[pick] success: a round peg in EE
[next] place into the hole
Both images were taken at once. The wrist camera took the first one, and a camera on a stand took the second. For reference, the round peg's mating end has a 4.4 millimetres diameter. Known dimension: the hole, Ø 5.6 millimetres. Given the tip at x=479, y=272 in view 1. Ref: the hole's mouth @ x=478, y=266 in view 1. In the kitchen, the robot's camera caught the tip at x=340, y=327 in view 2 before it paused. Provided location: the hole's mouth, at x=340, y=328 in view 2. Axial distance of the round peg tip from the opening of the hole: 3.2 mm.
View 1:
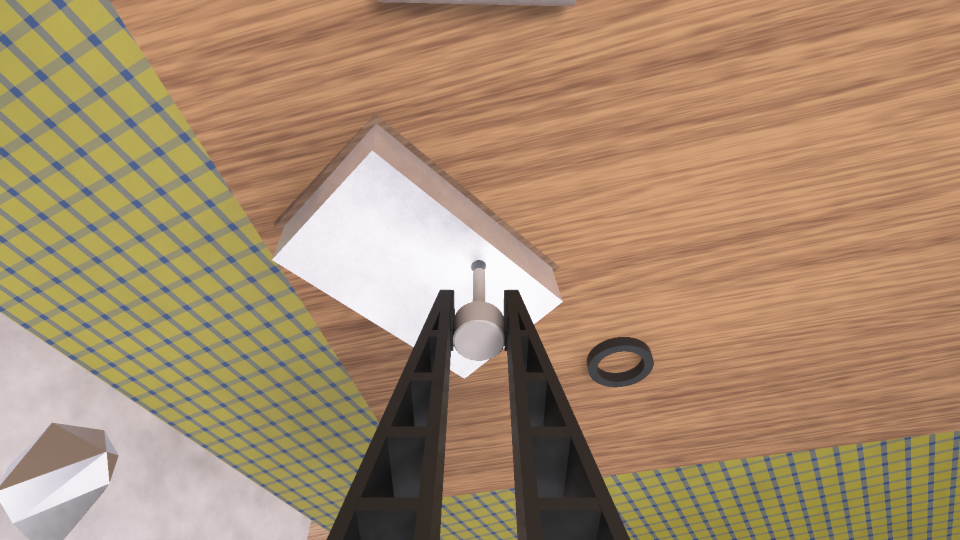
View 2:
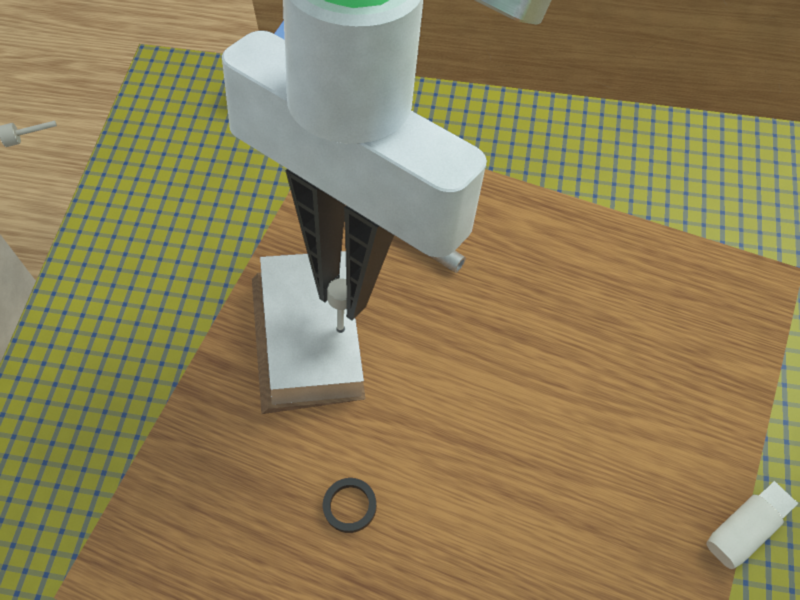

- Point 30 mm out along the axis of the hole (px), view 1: x=486, y=319
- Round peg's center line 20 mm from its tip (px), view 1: x=479, y=304
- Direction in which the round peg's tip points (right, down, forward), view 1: [0.00, -0.53, 0.85]
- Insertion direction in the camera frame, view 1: [-0.09, -0.58, 0.81]
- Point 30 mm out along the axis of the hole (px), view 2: x=342, y=305
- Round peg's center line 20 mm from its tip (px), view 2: x=340, y=308
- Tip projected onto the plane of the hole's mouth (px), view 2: x=340, y=329
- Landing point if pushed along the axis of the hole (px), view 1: x=478, y=267

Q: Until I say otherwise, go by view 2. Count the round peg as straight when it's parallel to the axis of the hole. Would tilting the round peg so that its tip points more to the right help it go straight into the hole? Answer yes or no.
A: no

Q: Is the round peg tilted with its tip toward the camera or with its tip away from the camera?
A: It's tilted 6° with its tip toward the camera.

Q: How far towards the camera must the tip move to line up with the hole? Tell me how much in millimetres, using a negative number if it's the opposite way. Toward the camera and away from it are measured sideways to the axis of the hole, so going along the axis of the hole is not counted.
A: 0
